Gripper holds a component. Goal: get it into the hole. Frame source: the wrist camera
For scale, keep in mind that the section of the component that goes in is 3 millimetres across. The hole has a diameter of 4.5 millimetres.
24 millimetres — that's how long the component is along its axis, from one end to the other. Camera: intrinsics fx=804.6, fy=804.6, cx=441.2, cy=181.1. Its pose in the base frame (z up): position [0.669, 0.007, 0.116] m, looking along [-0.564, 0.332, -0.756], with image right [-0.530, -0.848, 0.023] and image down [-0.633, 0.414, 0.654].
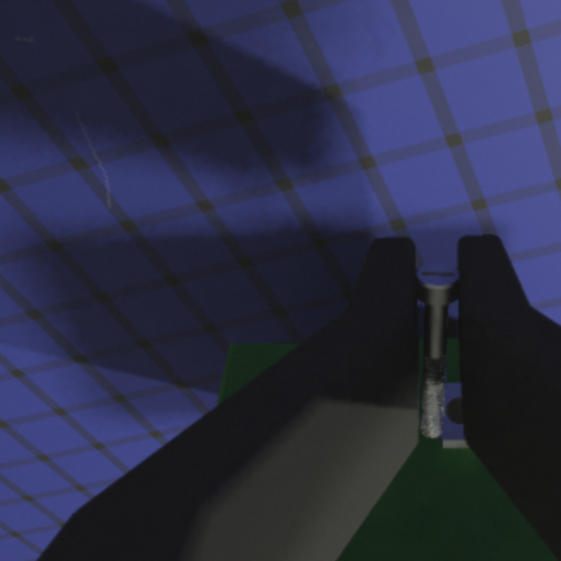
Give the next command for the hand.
Swing the component's tail end 3° to the left and 16° nearer to the camera, pivoting on its tip. Move the component 4 mm to the right and 5 mm further from the camera. Then slide it straight in.
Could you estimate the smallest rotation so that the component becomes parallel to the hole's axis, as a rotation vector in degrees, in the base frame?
[-8, -13, 3]
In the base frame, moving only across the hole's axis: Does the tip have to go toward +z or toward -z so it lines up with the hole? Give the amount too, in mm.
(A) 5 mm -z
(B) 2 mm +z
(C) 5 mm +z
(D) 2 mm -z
A
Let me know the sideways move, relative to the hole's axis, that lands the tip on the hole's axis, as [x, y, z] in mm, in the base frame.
[-2.1, -3.5, -5.4]
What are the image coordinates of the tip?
(431, 430)
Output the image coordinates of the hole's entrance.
(461, 410)
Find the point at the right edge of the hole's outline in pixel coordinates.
(477, 410)
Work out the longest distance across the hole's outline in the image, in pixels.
32 px
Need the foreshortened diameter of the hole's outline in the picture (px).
27 px
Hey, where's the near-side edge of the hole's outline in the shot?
(461, 424)
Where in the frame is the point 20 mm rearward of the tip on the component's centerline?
(436, 303)
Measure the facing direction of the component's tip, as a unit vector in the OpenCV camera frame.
[-0.04, 0.90, 0.42]
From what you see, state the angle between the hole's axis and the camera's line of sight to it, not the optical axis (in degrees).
33°
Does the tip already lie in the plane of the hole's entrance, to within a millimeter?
no
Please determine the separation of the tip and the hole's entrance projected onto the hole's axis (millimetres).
4 mm
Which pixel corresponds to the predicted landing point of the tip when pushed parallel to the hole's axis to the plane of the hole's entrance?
(432, 445)
